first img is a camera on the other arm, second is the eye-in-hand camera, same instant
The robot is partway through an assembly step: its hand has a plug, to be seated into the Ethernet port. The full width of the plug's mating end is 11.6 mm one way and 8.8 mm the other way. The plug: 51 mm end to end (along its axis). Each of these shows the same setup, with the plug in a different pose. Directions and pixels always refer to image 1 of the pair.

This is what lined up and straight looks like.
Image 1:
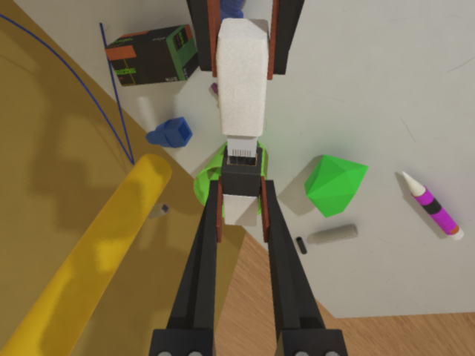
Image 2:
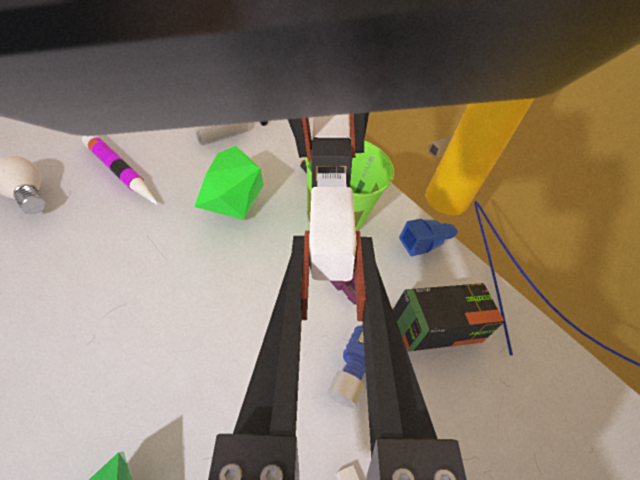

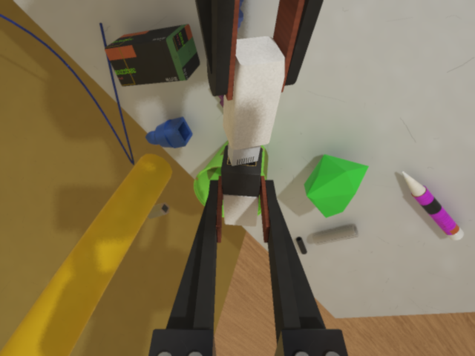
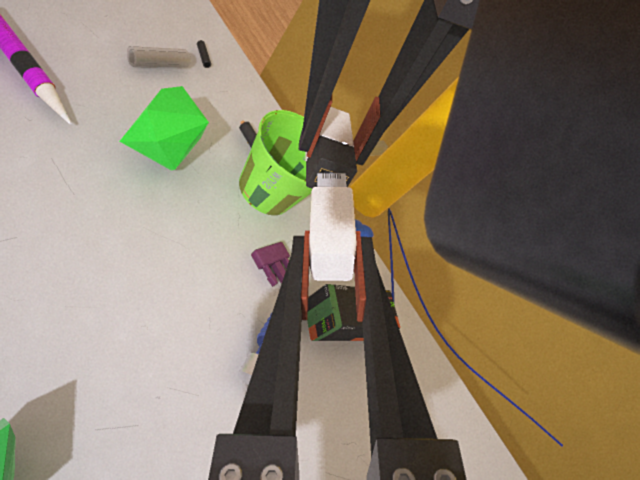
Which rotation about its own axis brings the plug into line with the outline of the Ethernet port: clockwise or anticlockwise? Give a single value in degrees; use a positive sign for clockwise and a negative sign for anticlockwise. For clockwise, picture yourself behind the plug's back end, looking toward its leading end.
22.7
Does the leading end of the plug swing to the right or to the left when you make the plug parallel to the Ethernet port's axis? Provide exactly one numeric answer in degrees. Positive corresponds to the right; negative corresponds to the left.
4.3
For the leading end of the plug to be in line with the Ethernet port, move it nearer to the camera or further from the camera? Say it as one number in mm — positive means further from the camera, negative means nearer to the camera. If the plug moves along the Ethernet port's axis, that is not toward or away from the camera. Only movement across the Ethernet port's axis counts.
0
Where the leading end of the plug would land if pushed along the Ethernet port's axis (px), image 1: x=242, y=159
